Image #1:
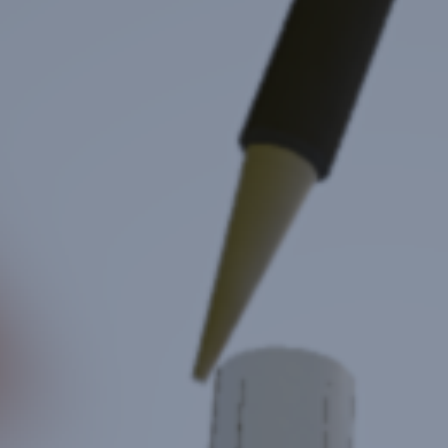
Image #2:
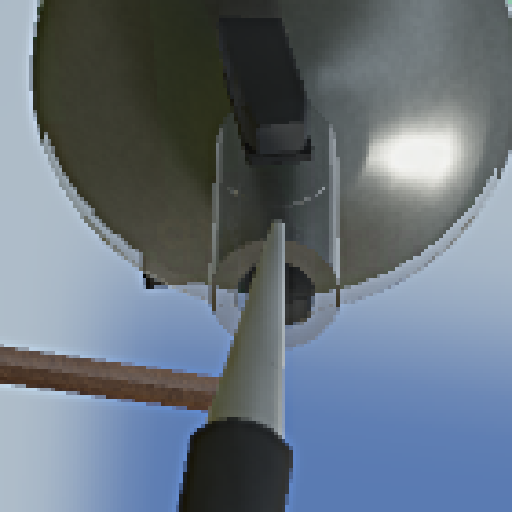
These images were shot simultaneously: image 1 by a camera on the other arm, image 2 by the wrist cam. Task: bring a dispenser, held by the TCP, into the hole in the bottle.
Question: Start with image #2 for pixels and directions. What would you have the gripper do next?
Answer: Tilt the dispenser's rear end 7° right and 17° closer to the camera, pivoting on its tip. Move the dispenser 7.5 mm farther from the camera. Then slide it straight in.
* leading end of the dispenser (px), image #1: (198, 380)
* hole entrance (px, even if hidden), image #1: (285, 382)
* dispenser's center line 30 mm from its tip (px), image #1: (311, 84)
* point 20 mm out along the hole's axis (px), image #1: (297, 189)
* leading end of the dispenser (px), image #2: (278, 226)
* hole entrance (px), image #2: (275, 296)
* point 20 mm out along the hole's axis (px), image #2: (273, 447)
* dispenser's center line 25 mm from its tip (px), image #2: (236, 477)
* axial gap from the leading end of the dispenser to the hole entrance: 0.4 mm
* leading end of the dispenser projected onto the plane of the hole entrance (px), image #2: (278, 223)
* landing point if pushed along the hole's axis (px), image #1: (198, 384)

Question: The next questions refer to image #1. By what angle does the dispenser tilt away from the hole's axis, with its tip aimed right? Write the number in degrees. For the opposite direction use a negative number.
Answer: -15
